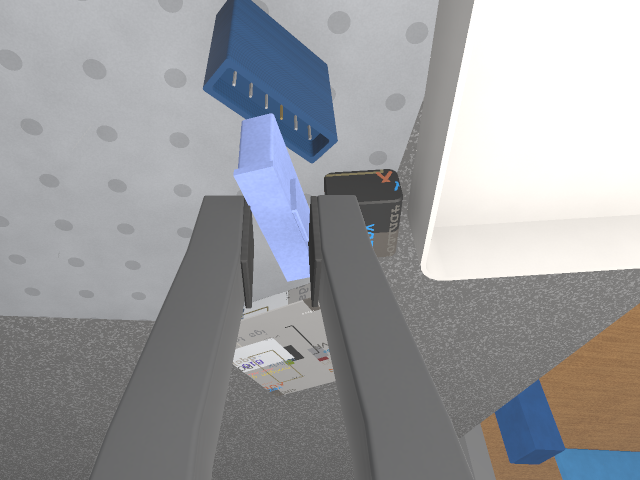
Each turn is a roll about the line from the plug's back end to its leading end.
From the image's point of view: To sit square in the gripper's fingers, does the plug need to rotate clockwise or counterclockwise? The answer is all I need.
Clockwise
